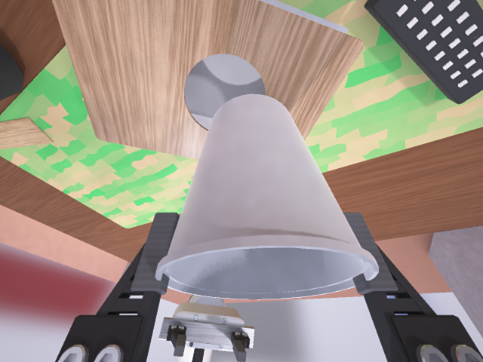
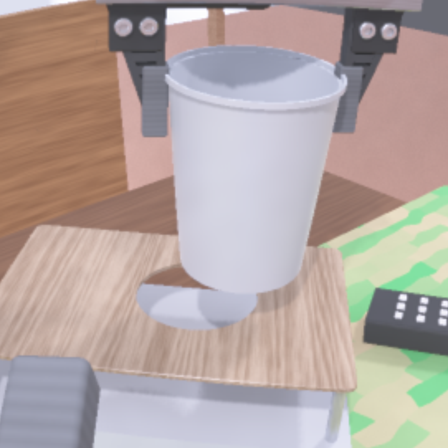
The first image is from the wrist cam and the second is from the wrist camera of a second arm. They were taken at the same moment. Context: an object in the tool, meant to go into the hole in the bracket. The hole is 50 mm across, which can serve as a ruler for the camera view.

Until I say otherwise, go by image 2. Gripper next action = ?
Tilt the object's rear end 3.0° to the far side, pivoting on its tip. Move the object 16.9 mm left and 6.5 mm to the far side. Then guide it straight in.
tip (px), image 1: [251, 134]
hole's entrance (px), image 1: [225, 100]
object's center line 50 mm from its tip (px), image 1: [256, 211]
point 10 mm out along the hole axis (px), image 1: [224, 108]
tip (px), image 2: [241, 257]
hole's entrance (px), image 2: [196, 293]
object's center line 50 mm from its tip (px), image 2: [250, 138]
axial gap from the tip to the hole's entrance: 22.0 mm
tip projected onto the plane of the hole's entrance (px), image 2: [238, 304]
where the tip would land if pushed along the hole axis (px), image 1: [249, 115]

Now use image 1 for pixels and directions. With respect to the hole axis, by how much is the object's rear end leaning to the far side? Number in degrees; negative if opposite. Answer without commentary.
3.0

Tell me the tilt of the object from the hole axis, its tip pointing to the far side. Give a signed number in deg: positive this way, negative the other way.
-3.0

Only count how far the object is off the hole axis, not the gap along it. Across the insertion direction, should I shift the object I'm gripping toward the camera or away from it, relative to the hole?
I should shift it toward the camera.

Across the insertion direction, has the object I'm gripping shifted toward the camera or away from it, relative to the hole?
It has shifted away from the camera.

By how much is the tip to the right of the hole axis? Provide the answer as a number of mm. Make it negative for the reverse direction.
15.2
